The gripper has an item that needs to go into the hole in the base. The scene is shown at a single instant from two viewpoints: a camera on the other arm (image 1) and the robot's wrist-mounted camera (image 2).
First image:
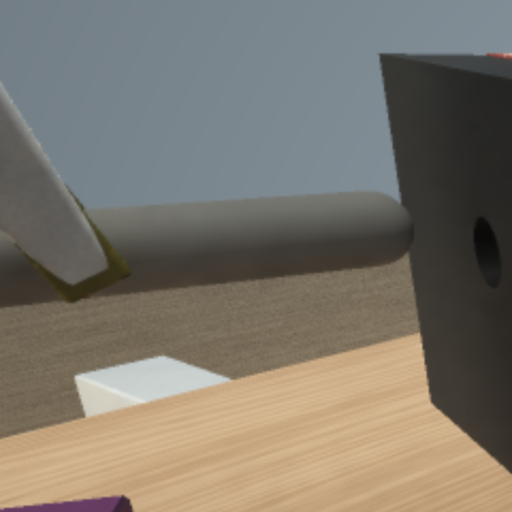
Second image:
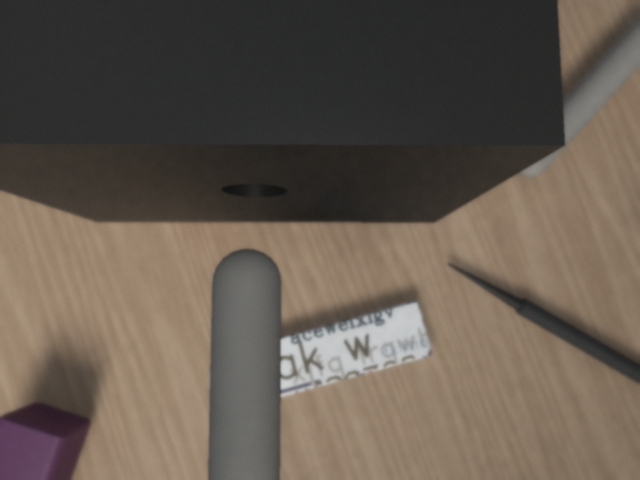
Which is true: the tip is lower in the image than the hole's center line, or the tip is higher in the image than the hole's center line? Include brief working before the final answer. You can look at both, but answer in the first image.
Tip at [411, 225], hole at [487, 253]
Gap along the axis ≈ 14.4 mm
Pushed straight in, it lands at [482, 219]
Its miss has a component of 33.9 px toward the top of the picture
Scale that way ≈ 4.8 px/mm
Offset = 33.9 / 4.8 = 7.1 mm
Answer: Higher
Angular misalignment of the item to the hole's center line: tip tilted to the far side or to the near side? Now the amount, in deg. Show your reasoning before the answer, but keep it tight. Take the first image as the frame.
If it were straight, the item would be seen about 75° from end-on
It's seen about 75° from end-on
Its tail end leans 75 - 75 = 0°
Answer: 0°
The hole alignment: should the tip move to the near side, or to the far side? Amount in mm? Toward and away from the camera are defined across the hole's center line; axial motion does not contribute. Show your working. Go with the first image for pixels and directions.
The first image: tip at [411, 225], hole at [487, 253]
The second image: tip at [247, 249], hole at [254, 190]
Let g be the gap along the axis, d the offset away from the first image's camera, and s the offset downward in the first image
s ≈ -7.1 mm
In the first image it looks 13.3 mm out along the axis: 0.95 g + 0.31 d = 13.3
In the second image it looks -1.3 mm across the axis (right is positive): -0.95 d + 0.32 s = -1.3
Solving: g = 14.3 mm, d = -1.0 mm
Answer: Far side, 1.0 mm
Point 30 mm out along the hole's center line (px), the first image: [334, 268]
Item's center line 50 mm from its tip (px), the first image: [109, 252]
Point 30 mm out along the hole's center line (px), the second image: [252, 320]
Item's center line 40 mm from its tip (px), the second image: [244, 439]
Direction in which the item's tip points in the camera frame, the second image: [0.00, -1.00, 0.10]
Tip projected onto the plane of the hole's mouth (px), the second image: [248, 184]
